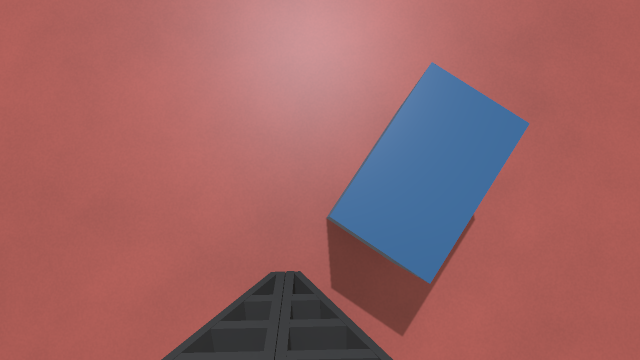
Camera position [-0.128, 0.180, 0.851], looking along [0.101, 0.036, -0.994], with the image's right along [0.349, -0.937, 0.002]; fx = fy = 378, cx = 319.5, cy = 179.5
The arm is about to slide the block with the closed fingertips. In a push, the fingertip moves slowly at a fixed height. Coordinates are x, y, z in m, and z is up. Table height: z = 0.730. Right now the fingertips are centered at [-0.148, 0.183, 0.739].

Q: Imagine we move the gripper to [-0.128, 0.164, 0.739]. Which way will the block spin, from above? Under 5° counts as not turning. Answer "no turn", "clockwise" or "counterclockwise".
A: counterclockwise

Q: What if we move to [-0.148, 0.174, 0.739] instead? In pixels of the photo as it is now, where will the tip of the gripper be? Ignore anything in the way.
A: [316, 293]

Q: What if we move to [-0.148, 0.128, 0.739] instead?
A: [465, 350]
